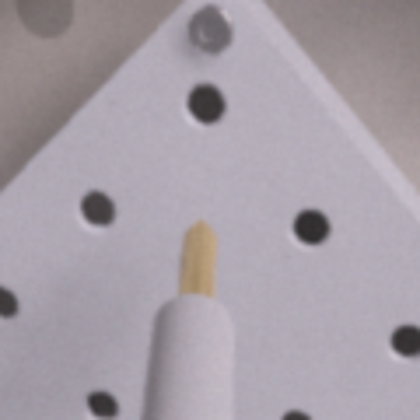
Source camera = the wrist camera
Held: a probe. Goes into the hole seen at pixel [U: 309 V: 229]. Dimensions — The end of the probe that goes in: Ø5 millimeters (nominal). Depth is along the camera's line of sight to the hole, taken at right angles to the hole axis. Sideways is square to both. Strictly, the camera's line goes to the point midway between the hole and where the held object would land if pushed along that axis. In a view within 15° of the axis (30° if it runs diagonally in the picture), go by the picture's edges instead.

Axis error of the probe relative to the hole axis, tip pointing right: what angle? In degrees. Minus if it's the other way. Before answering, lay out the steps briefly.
Tip at [201, 220]
50 mm back along its center line: [188, 389]
If it were straight, that would be at [122, 350]
The difference has a component of 76.0 px right
At about 8.66 px/mm, that's 76.0 / 8.66 = 8.8 mm
Its back end leans asin(8.8 / 50) = 10° that way, so its tip points left
Final answer: -10
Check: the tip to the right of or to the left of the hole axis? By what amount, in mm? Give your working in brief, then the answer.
Tip at [201, 220], hole at [309, 229]
Gap along the axis ≈ 16.6 mm
Pushed straight in, it lands at [220, 189]
Its miss has a component of 98.2 px left
Scale that way ≈ 6.26 px/mm
Offset = 98.2 / 6.26 = 15.7 mm
Final answer: Left, 15.7 mm
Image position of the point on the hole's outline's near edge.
[318, 213]
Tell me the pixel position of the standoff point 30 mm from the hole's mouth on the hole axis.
[286, 294]
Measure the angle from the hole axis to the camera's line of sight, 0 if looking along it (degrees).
18°
